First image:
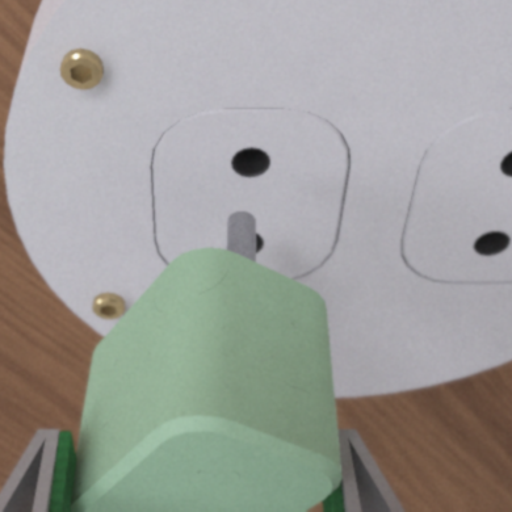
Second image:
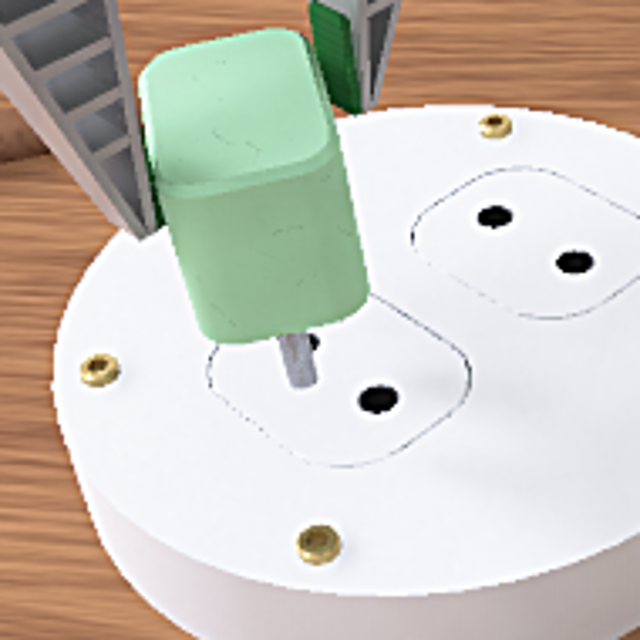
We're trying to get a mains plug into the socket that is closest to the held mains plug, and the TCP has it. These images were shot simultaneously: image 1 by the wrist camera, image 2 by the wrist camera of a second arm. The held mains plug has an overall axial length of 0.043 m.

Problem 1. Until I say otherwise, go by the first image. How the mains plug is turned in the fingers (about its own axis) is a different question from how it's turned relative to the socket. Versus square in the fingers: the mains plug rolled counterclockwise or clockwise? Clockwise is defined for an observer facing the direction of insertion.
clockwise
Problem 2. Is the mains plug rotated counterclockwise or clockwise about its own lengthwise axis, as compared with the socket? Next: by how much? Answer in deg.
31.3 degrees clockwise
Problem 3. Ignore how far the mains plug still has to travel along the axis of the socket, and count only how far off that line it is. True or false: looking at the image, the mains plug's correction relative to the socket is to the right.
True
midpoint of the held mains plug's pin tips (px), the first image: (209, 254)
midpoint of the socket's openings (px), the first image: (248, 205)
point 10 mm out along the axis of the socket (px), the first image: (251, 247)
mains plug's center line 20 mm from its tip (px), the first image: (204, 355)
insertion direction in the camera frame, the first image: [0.00, -0.68, 0.73]
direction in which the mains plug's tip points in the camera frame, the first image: [0.05, -0.67, 0.74]
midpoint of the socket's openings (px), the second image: (338, 371)
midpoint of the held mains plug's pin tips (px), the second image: (294, 339)
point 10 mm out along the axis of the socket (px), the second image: (329, 323)
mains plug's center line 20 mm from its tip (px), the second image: (268, 236)
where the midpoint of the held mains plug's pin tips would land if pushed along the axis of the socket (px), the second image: (305, 394)
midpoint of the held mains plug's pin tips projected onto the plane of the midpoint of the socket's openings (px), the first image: (208, 205)
